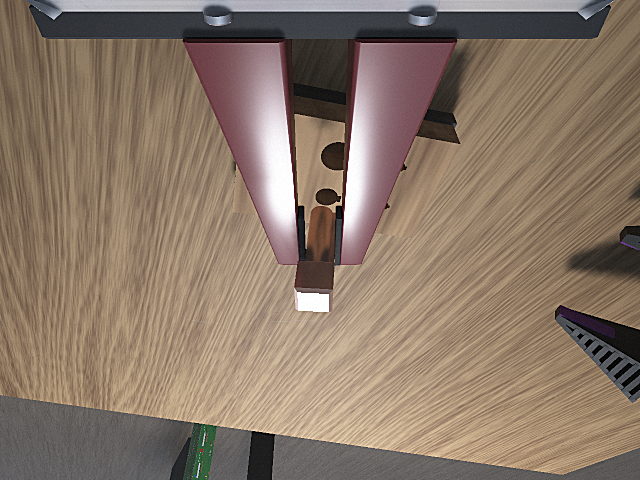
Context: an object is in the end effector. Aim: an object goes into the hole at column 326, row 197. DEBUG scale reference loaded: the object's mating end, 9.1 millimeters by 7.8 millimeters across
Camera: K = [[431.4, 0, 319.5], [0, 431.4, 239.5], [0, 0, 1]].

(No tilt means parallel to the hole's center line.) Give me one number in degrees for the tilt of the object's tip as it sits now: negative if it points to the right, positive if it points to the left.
-4°
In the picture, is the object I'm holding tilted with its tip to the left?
No
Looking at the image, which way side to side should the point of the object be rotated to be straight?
Left
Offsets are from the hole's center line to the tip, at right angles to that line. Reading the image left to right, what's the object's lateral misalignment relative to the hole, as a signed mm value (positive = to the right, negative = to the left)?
-1.8 mm
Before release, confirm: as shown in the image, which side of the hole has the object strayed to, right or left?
Left
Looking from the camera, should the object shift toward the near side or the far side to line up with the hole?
Far side
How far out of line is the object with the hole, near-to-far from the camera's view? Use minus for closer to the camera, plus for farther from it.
-9.5 mm
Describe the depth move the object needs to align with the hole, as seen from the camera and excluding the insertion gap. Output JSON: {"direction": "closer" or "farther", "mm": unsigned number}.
{"direction": "farther", "mm": 9.5}
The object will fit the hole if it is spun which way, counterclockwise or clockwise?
clockwise
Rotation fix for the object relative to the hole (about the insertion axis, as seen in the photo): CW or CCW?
CW
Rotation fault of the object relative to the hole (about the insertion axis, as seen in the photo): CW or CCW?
CCW
